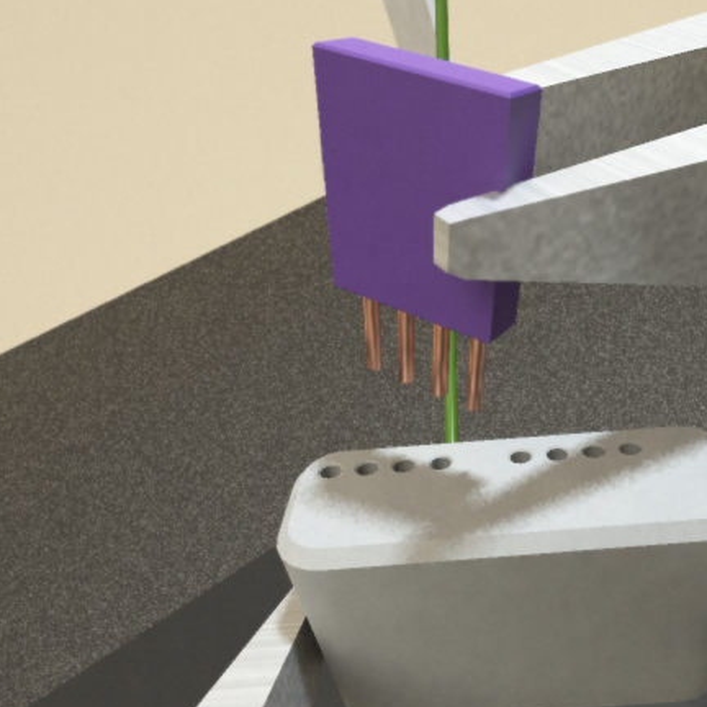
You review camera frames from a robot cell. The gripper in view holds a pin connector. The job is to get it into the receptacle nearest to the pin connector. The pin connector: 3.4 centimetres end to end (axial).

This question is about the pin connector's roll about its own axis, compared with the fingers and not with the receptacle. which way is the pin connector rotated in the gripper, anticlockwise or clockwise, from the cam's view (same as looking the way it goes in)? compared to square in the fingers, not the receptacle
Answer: anticlockwise
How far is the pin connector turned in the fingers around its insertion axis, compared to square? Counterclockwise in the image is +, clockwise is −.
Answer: 24.6°
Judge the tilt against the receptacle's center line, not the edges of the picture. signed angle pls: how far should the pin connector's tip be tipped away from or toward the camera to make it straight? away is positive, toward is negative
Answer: -3.9°
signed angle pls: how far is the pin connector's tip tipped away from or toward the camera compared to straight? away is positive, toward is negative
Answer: +3.9°
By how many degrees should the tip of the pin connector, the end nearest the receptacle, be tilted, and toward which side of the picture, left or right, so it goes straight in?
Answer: 8.8° to the right
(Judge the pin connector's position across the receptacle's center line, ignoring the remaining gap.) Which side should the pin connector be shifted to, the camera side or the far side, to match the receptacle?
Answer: The camera side, 1.0 mm.
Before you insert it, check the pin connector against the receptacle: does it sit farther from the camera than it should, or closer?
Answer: Farther
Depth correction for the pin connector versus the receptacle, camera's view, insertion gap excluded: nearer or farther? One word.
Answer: nearer
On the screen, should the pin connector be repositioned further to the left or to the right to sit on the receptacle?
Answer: It should be repositioned further to the left.
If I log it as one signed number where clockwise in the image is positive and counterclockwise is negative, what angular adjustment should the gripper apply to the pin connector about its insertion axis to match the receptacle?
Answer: -31.2°
